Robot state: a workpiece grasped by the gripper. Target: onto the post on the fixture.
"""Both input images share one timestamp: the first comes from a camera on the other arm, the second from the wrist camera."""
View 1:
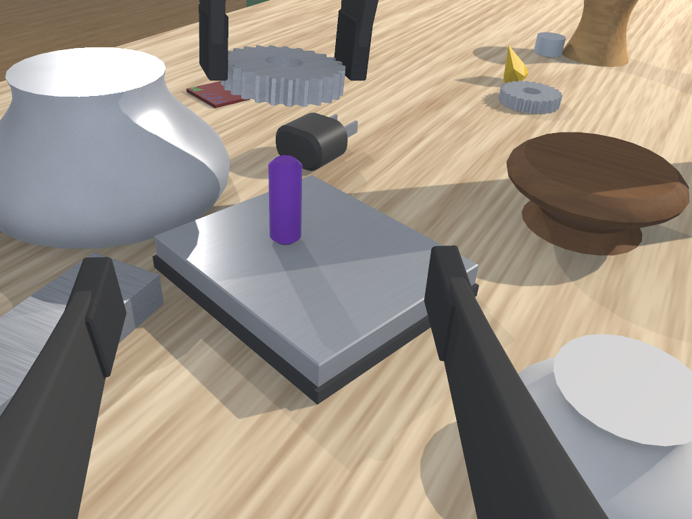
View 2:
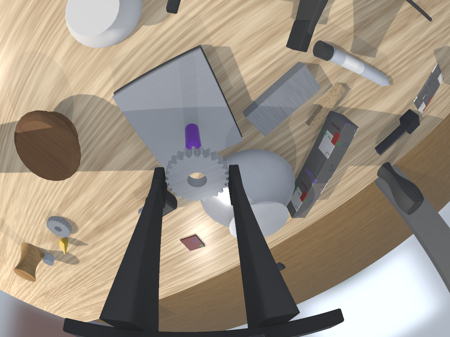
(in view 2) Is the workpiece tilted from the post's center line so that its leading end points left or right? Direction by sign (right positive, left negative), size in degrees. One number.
4
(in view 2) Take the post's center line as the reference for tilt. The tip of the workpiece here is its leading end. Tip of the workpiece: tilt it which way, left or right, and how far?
4° to the left
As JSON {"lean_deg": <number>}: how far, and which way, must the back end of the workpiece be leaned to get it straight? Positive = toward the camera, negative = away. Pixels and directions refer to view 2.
{"lean_deg": 2}
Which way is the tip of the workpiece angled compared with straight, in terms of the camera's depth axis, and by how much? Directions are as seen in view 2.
Toward the camera, 2°
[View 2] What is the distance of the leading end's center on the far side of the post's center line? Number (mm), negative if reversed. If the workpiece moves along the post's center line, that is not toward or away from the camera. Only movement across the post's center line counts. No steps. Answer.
0.1
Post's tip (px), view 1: [285, 160]
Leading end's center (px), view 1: [282, 86]
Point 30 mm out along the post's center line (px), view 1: [284, 70]
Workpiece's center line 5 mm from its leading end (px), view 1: [283, 70]
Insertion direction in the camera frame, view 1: [-0.05, 0.82, 0.57]
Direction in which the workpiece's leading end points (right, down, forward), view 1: [-0.11, 0.85, 0.52]
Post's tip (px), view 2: [193, 149]
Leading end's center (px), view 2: [197, 171]
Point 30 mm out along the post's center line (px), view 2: [196, 176]
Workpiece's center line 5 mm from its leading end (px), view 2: [197, 177]
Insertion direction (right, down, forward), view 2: [-0.15, -0.61, 0.78]
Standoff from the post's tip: 25.0 mm
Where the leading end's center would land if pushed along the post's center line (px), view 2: [194, 149]
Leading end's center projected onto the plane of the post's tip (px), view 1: [283, 160]
